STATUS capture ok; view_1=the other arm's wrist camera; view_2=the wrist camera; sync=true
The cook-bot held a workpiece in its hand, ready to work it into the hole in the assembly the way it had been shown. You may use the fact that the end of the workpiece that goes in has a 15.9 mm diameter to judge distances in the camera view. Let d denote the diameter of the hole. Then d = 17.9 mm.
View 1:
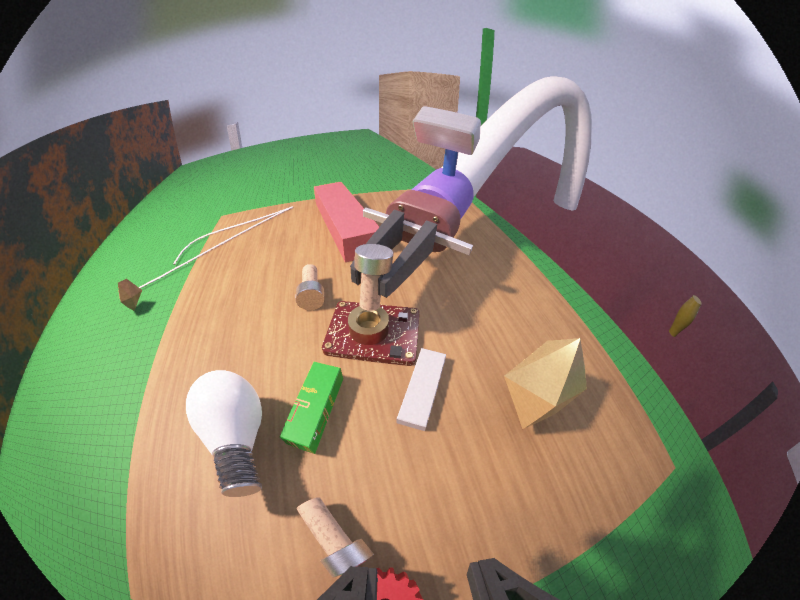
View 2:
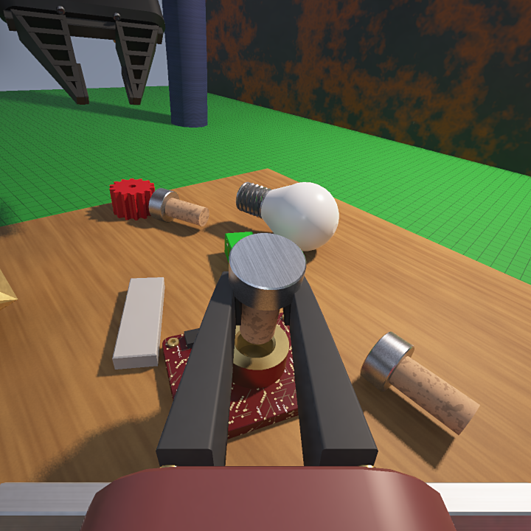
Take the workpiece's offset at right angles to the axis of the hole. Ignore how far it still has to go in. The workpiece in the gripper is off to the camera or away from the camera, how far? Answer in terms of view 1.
Away from the camera, 3.1 mm.

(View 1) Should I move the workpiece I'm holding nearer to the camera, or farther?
I should move it nearer.

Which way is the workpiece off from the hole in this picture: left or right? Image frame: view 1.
right

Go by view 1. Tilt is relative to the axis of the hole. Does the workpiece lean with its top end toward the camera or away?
away

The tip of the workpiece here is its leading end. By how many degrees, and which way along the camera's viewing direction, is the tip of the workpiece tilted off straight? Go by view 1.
10° toward the camera

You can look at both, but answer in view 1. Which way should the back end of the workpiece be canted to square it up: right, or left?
It should be canted left.

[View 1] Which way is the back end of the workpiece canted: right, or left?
It's canted right.
